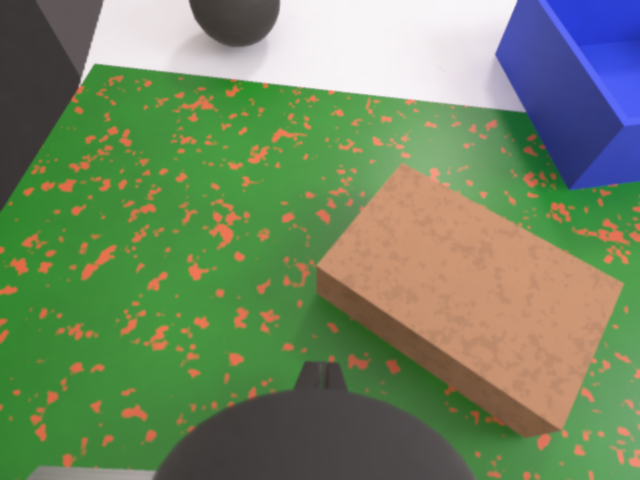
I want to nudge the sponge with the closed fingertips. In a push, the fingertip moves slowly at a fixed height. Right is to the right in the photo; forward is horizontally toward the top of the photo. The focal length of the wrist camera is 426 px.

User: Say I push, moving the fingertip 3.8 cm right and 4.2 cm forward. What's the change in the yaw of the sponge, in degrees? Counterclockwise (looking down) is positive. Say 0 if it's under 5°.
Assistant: -19

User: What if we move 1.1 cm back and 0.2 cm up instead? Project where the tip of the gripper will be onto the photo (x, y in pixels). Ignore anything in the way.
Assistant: (321, 398)
